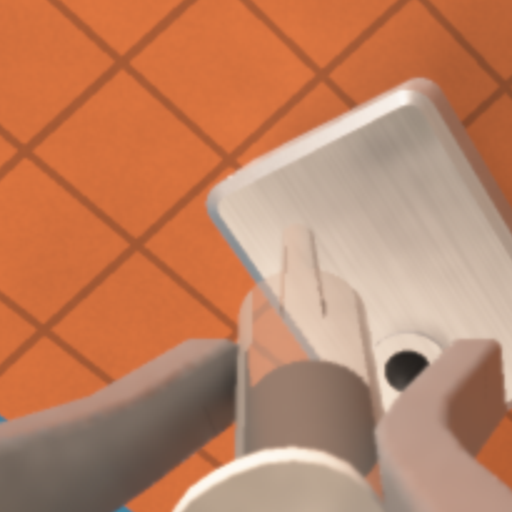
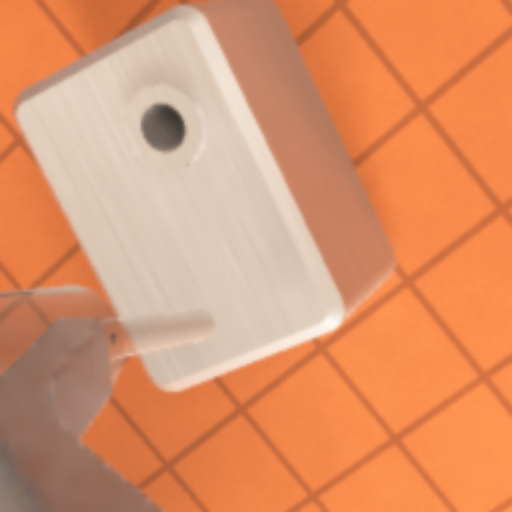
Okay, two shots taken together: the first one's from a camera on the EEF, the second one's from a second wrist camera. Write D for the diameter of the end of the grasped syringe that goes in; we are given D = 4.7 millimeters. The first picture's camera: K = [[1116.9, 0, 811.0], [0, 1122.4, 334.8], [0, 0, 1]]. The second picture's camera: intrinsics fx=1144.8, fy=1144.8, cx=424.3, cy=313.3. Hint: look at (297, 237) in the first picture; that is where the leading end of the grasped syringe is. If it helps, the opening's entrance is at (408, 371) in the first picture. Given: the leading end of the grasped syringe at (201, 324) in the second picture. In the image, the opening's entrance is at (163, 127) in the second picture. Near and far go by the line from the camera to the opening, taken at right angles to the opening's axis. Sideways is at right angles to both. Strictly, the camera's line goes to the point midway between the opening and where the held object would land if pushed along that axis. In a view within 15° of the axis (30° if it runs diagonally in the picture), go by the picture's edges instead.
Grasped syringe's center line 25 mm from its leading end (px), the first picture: (304, 327)
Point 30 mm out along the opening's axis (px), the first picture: (389, 449)
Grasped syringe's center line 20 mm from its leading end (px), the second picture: (97, 341)
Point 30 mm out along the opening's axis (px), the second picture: (32, 170)
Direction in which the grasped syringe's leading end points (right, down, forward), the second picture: [0.40, -0.08, 0.91]
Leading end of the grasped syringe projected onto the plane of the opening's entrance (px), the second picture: (241, 296)
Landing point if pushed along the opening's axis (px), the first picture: (312, 219)
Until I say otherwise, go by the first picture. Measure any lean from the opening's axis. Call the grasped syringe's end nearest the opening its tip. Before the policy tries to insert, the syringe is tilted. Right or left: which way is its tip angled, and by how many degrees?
Left, 13.3 degrees
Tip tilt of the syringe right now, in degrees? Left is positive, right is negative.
+13.3°
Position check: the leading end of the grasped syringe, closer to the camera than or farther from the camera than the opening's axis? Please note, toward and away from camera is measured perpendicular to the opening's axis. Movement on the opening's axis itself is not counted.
Closer
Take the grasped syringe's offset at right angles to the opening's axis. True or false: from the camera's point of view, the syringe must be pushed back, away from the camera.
True
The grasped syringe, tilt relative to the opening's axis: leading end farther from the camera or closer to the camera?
Closer
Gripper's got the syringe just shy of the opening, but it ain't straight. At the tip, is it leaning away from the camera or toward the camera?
Toward
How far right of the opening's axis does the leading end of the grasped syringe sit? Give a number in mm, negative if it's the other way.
-19.5
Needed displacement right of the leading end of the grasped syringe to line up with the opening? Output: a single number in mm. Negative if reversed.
19.5
